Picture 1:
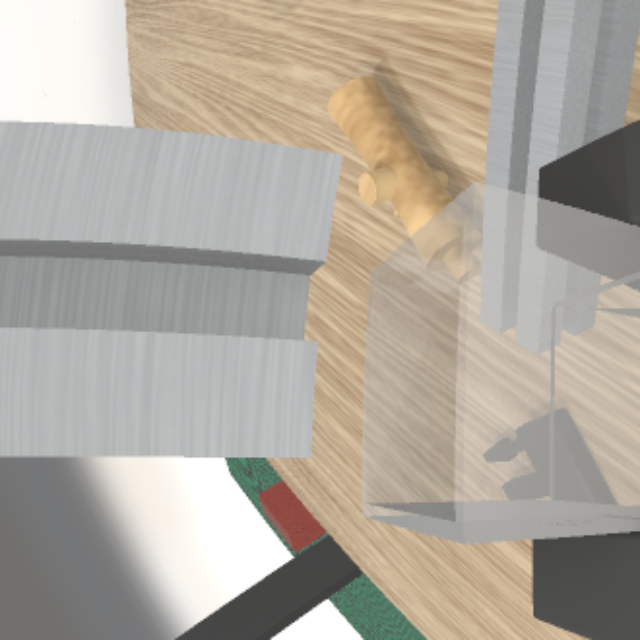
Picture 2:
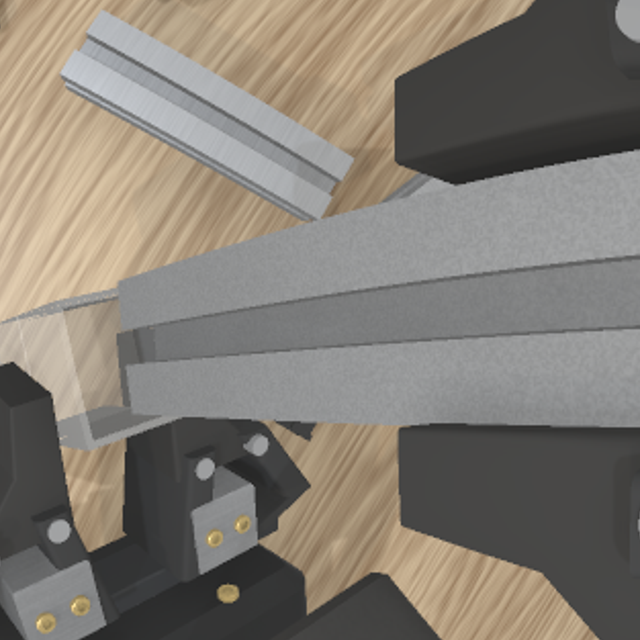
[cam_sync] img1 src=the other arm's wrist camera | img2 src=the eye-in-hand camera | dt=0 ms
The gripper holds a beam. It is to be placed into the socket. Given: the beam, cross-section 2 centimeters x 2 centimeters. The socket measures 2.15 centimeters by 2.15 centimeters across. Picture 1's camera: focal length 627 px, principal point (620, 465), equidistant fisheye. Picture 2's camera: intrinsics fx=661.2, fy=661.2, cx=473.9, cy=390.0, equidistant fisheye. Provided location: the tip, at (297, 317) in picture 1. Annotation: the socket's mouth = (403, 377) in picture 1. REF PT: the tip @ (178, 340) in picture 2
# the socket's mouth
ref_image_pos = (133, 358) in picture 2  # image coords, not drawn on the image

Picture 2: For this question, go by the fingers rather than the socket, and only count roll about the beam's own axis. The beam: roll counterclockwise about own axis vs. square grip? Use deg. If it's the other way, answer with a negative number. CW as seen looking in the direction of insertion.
+7.1
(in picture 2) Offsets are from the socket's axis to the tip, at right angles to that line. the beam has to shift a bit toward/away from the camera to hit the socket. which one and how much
toward, 4 mm
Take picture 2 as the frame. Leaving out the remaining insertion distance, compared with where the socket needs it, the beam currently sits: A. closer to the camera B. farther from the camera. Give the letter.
B
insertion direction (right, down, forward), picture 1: [0.78, 0.00, 0.63]
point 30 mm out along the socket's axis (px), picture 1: (27, 361)
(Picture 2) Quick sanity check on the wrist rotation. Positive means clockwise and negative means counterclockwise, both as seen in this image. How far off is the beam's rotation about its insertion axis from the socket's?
6.6°
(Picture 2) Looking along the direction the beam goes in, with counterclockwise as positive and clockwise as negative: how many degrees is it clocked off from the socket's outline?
-6.6°
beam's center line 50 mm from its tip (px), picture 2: (422, 312)
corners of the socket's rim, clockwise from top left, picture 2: (62, 308), (173, 284), (198, 403), (93, 440)
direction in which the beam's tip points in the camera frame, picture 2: [-0.82, 0.01, 0.57]
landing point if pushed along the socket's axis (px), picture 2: (153, 344)
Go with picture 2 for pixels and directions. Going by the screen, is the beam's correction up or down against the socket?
The correction is down on the screen.
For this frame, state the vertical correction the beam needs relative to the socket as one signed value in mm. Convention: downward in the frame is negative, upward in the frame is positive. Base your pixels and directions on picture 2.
-2 mm
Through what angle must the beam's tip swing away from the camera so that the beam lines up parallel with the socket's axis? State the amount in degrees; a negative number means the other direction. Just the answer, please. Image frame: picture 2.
0.0
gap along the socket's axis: 9 mm
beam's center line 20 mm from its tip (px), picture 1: (53, 303)
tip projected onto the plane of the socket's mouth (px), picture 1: (399, 326)
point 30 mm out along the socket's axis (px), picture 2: (232, 348)
